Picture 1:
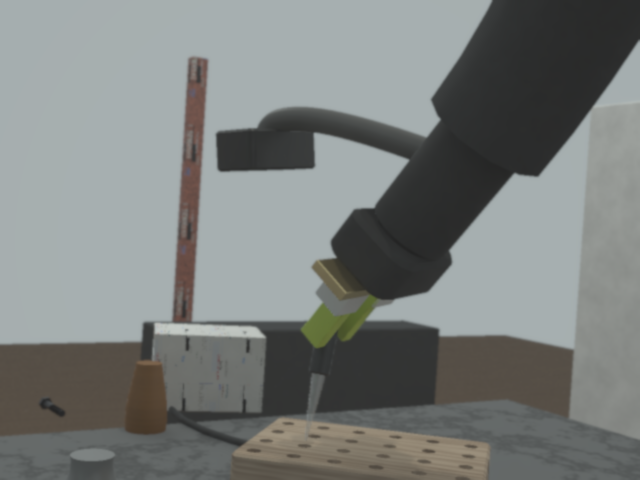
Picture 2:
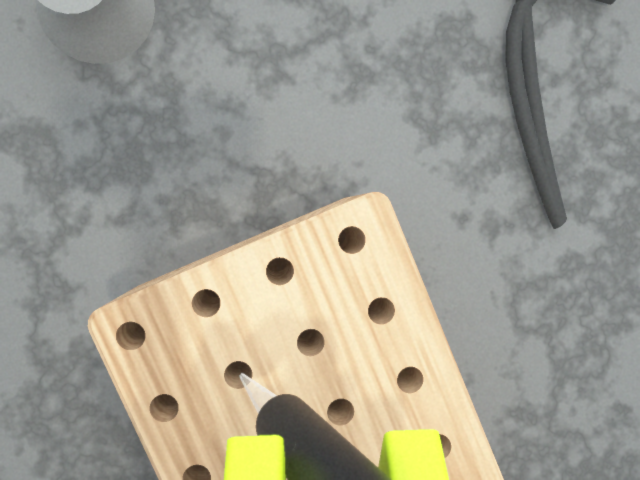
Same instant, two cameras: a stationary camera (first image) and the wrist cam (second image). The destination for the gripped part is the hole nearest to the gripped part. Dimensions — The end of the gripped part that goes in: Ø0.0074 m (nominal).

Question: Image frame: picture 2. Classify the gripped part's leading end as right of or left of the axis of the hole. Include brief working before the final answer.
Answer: Tip at (242, 376), hole at (238, 374)
Gap along the axis ≈ 2.6 mm
Pushed straight in, it lands at (242, 373)
Its miss has a component of 3.8 px right
Scale that way ≈ 3.65 px/mm
Offset = 3.8 / 3.65 = 1.0 mm
Final answer: Right
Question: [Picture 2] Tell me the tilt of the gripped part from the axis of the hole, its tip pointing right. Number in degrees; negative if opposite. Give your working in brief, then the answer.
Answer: Tip at (242, 376)
50 mm back along its center line: (303, 445)
If it were straight, that would be at (232, 459)
The difference has a component of 70.1 px right
At about 5.5 px/mm, that's 70.1 / 5.5 = 12.7 mm
Its back end leans asin(12.7 / 50) = 15° that way, so its tip points left
Final answer: -15
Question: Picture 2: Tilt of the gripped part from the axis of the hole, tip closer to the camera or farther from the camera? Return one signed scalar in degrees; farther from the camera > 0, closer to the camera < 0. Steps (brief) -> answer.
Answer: Tip at (242, 376)
50 mm back along its center line: (303, 445)
If it were straight, that would be at (232, 459)
The difference has a component of 16.2 px closer to the camera
At about 5.43 px/mm, that's 16.2 / 5.43 = 3.0 mm
Its back end leans asin(3.0 / 50) = 3° that way, so its tip points farther from the camera
Final answer: 3
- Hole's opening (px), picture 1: (304, 445)
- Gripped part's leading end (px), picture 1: (305, 440)
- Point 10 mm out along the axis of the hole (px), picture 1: (305, 427)
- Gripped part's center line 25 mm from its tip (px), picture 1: (314, 395)
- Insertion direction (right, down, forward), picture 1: [-0.06, 1.00, 0.02]
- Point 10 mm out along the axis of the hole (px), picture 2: (236, 386)
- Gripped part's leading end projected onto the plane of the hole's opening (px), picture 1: (305, 445)
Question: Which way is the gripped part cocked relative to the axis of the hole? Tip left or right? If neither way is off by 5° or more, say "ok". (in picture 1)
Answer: Left
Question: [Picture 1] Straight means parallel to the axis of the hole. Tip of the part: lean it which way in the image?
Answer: Right
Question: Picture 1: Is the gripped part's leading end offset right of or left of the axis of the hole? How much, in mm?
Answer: 0.3 mm right
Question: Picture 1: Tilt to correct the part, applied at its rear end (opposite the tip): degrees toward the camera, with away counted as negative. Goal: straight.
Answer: 13°
